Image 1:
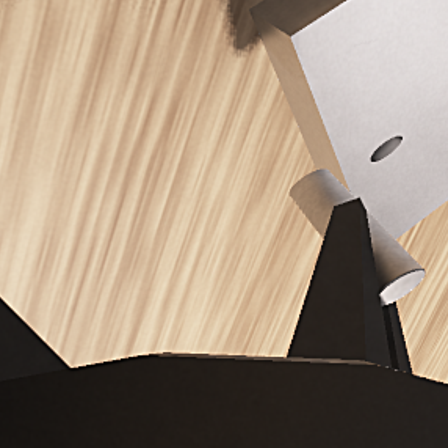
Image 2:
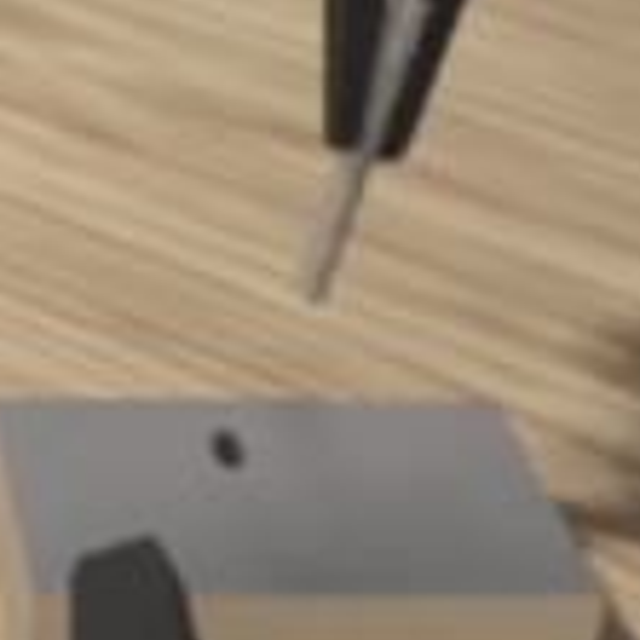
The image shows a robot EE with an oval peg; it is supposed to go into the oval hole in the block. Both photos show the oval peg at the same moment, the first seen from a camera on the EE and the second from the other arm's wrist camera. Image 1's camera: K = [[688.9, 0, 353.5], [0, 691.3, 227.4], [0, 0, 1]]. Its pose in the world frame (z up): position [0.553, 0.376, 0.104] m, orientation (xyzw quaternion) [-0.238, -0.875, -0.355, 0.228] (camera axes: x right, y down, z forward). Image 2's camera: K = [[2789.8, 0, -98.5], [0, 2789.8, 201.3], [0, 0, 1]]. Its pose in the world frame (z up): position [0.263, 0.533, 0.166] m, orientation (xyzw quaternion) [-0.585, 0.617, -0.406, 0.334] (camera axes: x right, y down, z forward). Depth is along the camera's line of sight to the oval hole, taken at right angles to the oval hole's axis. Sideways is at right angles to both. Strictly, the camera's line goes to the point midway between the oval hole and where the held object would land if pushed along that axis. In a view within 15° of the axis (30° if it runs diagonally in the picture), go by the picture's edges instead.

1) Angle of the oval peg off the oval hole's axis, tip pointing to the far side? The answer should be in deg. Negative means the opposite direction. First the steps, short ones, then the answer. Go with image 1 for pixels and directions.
If it were straight, the oval peg would be seen about 45° from end-on
It's seen about 29° from end-on
Its tail end leans 45 - 29 = 16° to the near side, so its tip points to the far side
Answer: 16
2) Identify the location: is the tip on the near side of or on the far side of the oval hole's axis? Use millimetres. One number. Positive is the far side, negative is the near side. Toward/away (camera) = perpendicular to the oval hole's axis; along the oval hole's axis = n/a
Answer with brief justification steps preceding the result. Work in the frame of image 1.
Image 1: tip at (308,182), oval hole at (386,148)
Image 2: tip at (307,294), oval hole at (227,448)
Let g be the gap along the axis, d the offset away from image 1's camera, and s the offset downward in image 1
s ≈ 13.4 mm
In image 1 it looks -7.2 mm out along the axis: 0.74 g + 0.67 d - 0.04 s = -7.2
In image 2 it looks 18.1 mm out along the axis: 0.86 g - 0.32 d + 0.4 s = 18.1
Solving: g = 7.9 mm, d = -18.6 mm
Answer: -18.6
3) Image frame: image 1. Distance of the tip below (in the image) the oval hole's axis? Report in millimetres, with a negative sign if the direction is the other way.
13.4
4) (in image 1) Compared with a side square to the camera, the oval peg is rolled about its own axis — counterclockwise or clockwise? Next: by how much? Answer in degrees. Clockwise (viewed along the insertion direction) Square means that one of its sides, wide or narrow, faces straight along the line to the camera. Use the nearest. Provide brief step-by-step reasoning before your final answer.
Across its tip, its midline runs from (289,194) to (328,170)
Square to the camera, that would run from (291,197) to (326,167)
So it's rolled about 10° clockwise
Answer: 10 degrees clockwise
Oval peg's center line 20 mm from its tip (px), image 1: (353,234)
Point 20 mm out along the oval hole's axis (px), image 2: (249,281)
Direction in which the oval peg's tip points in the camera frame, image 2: [-0.28, 0.92, 0.28]
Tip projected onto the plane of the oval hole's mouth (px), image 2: (298,356)
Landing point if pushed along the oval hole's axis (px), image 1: (285,161)
